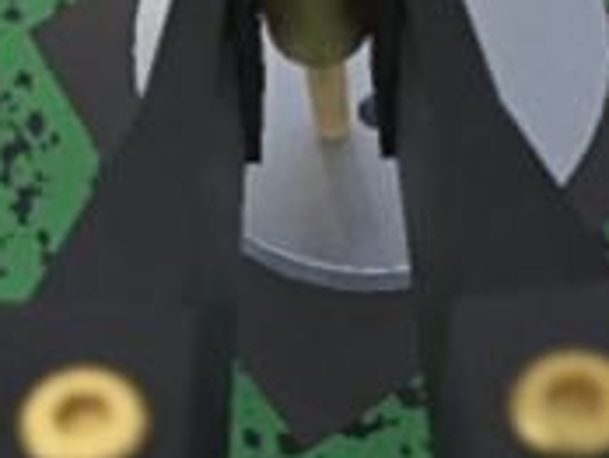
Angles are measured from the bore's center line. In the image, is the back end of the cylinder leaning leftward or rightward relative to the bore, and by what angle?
Leftward, 2°
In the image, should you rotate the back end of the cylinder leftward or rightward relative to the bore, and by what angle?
Rightward, 2°
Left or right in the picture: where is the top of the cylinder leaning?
Left
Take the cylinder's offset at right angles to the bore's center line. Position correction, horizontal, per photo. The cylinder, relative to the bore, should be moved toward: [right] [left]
Right
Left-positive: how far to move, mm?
-7.0 mm
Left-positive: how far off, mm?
7.0 mm
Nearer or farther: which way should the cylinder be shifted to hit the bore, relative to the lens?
Farther
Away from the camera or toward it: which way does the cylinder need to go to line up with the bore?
away
